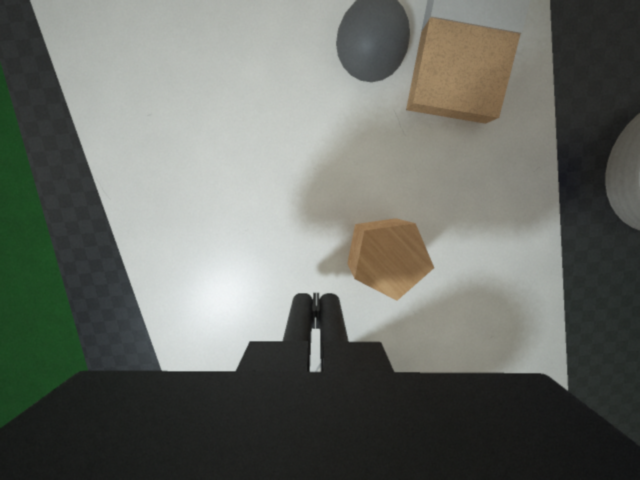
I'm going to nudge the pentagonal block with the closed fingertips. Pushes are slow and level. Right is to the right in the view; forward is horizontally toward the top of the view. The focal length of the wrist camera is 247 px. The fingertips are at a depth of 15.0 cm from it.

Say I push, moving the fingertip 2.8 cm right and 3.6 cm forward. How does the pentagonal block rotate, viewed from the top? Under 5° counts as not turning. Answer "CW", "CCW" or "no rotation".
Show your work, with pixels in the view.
The push goes from (316, 300) to (363, 242).
In the view, it goes mostly up.
The center of mass is at (385, 254). Projected to the push's height, it's at (389, 257).
The push's line passes left of the center of mass.
Pushing up, left of the center of mass, turns it clockwise.
Answer: CW

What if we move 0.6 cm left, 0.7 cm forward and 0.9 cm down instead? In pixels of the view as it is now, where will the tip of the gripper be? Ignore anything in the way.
(307, 284)

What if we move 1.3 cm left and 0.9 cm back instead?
(294, 314)
